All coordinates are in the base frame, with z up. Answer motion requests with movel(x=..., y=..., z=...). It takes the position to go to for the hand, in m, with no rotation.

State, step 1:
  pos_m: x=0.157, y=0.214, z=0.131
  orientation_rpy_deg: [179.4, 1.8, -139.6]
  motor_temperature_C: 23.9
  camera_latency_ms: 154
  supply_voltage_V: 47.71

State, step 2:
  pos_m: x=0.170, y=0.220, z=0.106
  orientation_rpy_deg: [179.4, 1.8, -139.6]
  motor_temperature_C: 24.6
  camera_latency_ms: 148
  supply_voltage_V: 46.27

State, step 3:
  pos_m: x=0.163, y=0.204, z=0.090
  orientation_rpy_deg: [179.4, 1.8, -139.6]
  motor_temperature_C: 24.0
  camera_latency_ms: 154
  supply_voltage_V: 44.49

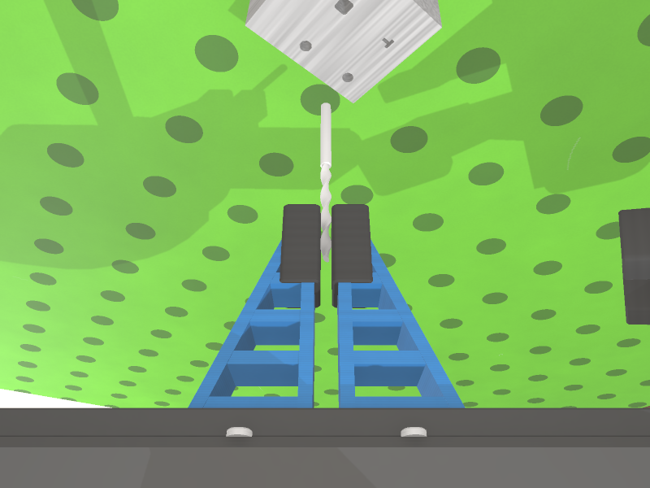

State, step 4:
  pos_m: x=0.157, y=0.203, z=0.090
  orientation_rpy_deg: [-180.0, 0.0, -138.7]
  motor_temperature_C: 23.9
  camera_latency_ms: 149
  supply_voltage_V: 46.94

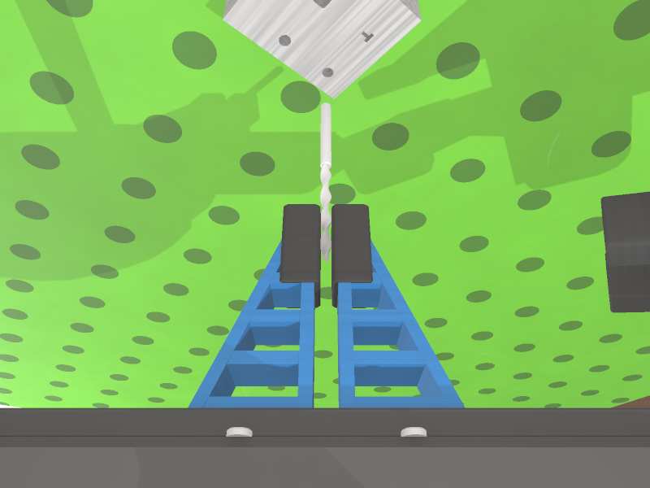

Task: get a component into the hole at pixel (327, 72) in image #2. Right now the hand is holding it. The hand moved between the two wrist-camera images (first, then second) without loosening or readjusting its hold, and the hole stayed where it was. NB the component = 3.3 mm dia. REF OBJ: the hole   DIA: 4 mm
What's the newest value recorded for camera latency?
149 ms

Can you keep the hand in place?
movel(x=0.157, y=0.203, z=0.090)

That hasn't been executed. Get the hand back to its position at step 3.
movel(x=0.163, y=0.204, z=0.090)

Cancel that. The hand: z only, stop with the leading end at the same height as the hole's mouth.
movel(x=0.157, y=0.203, z=0.071)
